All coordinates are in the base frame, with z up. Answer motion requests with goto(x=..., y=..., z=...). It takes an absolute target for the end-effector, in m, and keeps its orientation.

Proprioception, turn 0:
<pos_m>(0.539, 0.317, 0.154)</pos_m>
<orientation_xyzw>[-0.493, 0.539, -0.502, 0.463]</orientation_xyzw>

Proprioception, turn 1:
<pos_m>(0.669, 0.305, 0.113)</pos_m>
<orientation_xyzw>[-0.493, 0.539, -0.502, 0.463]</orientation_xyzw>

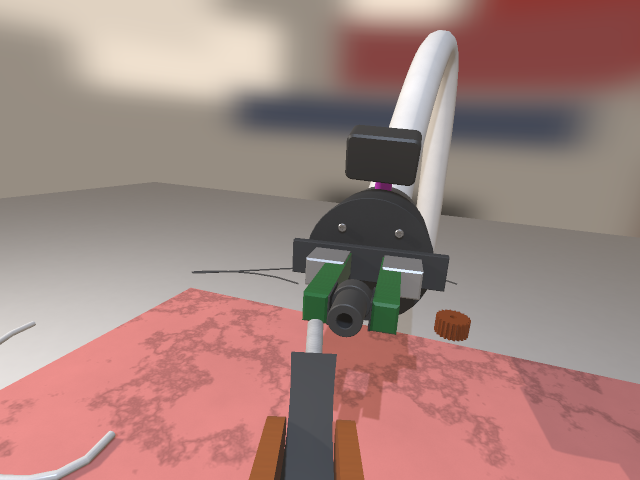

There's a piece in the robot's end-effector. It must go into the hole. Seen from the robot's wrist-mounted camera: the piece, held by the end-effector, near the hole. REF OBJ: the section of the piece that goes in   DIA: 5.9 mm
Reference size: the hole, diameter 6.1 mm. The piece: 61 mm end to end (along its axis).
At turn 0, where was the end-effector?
(0.539, 0.317, 0.154)
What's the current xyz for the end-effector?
(0.669, 0.305, 0.113)
